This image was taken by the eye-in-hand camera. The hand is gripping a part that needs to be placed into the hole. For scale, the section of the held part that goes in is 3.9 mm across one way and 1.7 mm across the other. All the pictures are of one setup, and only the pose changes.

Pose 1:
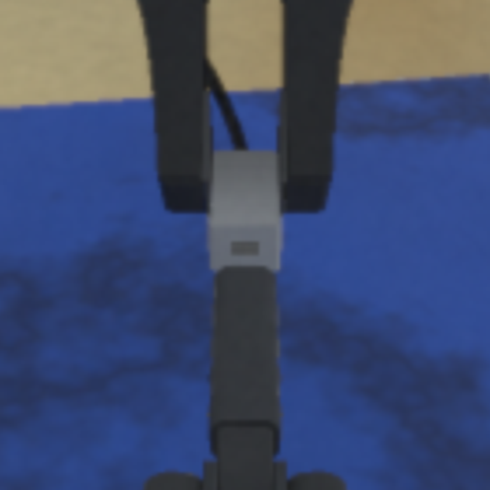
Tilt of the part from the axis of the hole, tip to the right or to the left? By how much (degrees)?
0°
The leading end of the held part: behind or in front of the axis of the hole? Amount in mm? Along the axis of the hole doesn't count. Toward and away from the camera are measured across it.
0.0 mm
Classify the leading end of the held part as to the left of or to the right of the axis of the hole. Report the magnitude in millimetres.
0.0 mm
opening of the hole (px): (245, 248)
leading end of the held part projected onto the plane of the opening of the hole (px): (244, 248)
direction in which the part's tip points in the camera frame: [0.00, -0.58, 0.81]

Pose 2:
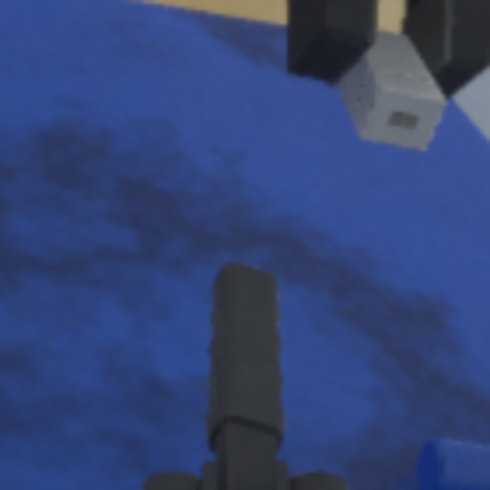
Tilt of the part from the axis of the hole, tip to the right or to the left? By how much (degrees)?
right, 6°
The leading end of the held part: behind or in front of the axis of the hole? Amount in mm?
behind, 9.1 mm
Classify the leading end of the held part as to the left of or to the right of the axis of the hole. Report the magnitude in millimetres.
left, 29.1 mm
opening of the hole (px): (403, 120)
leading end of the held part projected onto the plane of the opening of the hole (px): (237, 233)
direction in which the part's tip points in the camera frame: [0.00, -0.58, 0.81]

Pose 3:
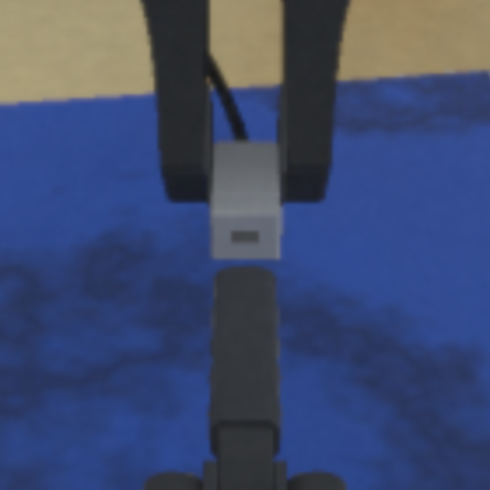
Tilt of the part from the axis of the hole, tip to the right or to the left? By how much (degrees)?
0°
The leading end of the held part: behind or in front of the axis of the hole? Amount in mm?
in front, 0.1 mm
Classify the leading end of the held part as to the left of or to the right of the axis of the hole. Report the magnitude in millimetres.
left, 0.1 mm
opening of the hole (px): (245, 236)
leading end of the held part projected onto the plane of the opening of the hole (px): (244, 236)
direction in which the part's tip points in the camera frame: [0.00, -0.58, 0.81]

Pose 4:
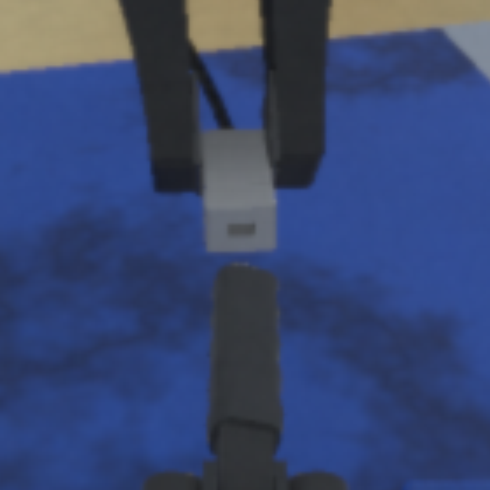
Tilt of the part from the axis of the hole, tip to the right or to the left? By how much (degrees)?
right, 4°
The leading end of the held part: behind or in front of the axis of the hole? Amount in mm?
behind, 1.2 mm
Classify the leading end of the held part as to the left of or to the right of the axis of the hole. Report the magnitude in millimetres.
left, 0.2 mm
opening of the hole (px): (241, 229)
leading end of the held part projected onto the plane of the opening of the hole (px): (240, 236)
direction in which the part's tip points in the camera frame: [0.00, -0.58, 0.81]

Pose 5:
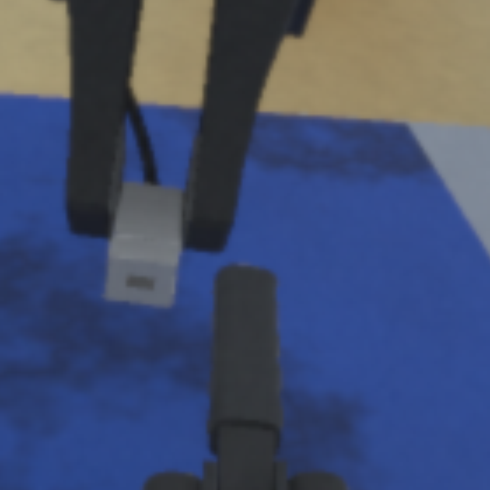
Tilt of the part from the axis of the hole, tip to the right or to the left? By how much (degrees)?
0°
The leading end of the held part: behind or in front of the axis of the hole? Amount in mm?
in front, 8.4 mm
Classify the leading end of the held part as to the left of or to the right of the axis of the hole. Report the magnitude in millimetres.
right, 15.7 mm
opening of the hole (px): (140, 282)
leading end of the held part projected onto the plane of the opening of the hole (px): (245, 245)
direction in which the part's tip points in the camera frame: [0.00, -0.58, 0.81]

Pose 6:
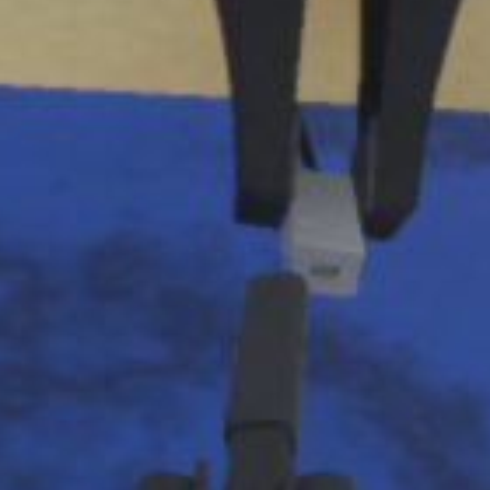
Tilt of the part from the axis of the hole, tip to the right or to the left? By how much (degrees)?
right, 5°
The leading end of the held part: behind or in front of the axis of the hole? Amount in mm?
in front, 1.6 mm
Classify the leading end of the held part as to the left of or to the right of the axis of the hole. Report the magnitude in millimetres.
left, 6.7 mm
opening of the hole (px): (324, 271)
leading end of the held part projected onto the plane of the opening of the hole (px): (279, 266)
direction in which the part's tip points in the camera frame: [0.09, -0.56, 0.83]

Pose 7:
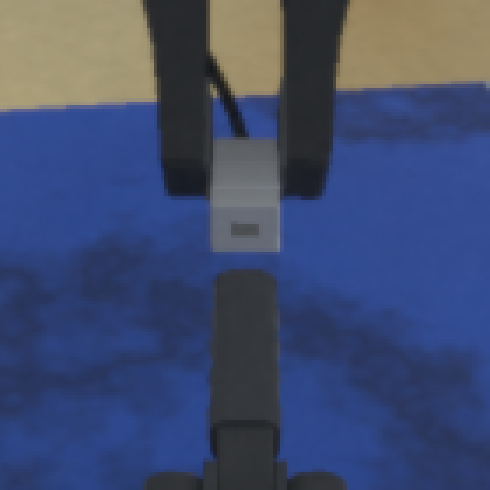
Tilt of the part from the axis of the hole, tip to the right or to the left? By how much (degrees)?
0°
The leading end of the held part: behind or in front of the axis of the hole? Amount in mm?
behind, 1.2 mm
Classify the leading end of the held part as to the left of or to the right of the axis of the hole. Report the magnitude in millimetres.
0.0 mm
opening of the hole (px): (245, 229)
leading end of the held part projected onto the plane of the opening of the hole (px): (244, 236)
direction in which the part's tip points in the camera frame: [0.00, -0.57, 0.82]

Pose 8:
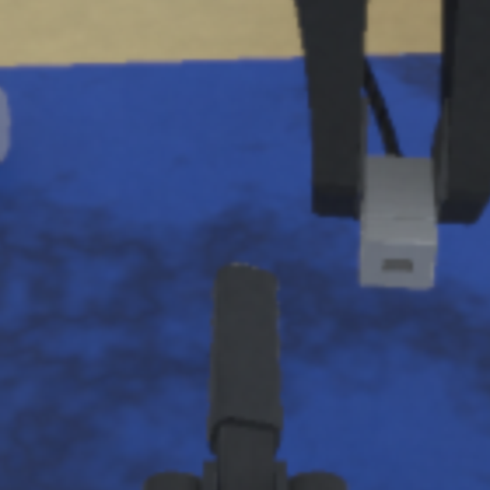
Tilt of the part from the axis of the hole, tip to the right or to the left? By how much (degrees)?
left, 6°
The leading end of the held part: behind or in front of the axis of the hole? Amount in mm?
behind, 1.0 mm
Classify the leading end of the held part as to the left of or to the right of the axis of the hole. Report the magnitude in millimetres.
left, 22.4 mm
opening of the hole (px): (397, 265)
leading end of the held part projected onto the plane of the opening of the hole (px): (246, 259)
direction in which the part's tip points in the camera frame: [0.00, -0.58, 0.81]
